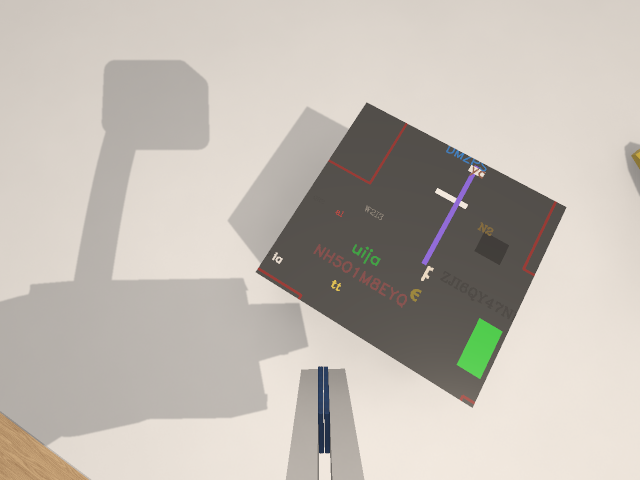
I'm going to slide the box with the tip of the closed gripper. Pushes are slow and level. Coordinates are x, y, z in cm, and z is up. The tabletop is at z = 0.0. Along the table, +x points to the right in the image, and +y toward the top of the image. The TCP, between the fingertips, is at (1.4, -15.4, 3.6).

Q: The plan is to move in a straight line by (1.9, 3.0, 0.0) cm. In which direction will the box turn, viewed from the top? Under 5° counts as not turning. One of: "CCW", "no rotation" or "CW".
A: no rotation
